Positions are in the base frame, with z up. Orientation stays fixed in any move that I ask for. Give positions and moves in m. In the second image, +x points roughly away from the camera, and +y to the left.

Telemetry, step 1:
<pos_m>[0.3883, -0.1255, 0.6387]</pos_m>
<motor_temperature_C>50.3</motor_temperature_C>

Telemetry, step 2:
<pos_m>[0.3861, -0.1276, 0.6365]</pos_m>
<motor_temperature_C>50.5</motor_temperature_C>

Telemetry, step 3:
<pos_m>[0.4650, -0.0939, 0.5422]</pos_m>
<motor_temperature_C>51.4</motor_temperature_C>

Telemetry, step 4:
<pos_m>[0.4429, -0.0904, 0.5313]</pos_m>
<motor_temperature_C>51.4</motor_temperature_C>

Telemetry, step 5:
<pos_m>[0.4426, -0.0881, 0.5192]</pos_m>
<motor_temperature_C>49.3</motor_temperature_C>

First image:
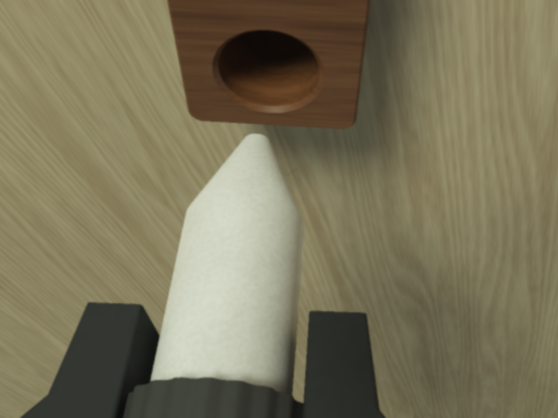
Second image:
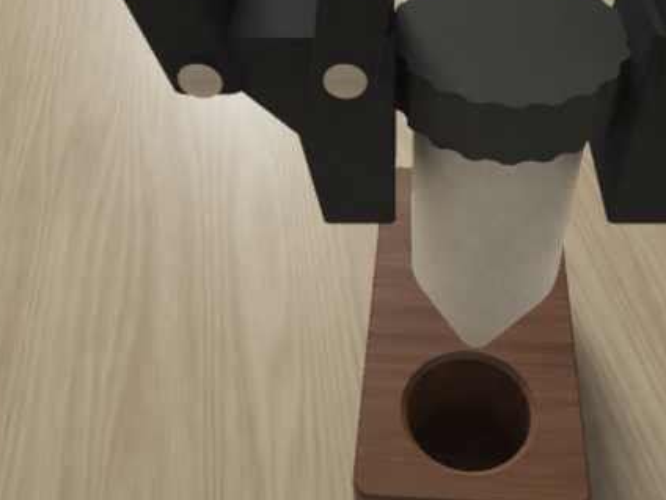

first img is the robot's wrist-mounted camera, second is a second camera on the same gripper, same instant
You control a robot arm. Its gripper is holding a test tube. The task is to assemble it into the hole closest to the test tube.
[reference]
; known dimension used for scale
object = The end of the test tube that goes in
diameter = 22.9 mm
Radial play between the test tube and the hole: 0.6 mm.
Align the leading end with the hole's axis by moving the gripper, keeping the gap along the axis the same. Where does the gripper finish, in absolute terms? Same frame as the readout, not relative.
[0.4409, -0.0883, 0.5192]
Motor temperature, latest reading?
49.3 C
